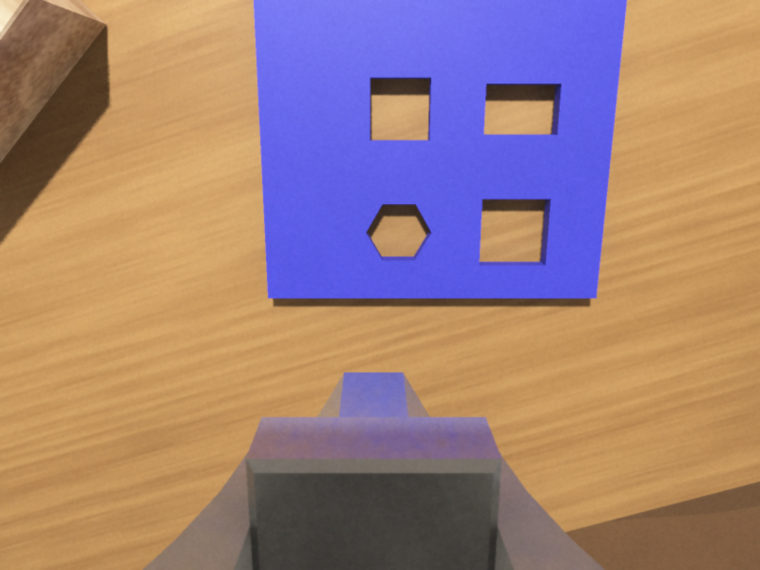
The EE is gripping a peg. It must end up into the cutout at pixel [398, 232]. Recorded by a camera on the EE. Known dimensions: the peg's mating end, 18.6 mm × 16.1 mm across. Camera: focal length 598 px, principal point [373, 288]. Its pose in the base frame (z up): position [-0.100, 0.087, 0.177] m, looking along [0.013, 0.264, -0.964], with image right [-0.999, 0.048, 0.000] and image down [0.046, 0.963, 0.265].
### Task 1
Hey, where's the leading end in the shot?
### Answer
[373, 418]
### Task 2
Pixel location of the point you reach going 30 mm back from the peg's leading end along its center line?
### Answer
[373, 545]
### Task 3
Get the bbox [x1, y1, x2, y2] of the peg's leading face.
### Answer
[319, 372, 427, 463]
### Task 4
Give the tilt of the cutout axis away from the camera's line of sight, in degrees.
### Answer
10°
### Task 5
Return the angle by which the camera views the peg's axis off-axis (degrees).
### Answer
28°
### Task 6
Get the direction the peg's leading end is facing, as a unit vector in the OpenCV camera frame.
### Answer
[0.00, -0.26, 0.96]
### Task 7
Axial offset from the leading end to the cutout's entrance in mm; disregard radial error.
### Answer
Unclear from nearly end-on: roughly 74 to 93 mm. A look from the side would settle it.
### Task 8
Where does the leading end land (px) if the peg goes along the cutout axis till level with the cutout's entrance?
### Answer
[373, 286]
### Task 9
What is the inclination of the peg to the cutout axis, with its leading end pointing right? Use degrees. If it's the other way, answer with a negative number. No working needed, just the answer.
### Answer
0
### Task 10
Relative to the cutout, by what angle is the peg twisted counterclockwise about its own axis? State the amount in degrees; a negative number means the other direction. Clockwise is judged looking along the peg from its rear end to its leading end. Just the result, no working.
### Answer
0
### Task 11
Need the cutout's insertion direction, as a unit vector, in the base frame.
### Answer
[0.00, 0.00, -1.00]
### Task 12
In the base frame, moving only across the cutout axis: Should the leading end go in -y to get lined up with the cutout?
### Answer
Yes
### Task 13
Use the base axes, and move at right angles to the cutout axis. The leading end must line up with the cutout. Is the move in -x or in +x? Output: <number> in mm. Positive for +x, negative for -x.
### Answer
-8
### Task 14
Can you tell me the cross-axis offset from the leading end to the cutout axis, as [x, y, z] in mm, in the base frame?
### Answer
[-8.0, -15.5, 0.0]
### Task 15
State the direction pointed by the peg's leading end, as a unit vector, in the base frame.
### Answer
[0.00, 0.00, -1.00]
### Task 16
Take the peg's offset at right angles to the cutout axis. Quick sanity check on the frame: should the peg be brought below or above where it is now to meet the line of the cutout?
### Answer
Above
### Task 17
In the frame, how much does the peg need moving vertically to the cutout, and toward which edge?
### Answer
16 mm, toward the top edge
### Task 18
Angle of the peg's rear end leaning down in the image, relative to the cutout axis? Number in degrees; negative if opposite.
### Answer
0
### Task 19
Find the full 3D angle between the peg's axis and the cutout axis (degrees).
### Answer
0°
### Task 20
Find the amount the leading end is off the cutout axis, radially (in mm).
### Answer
17 mm
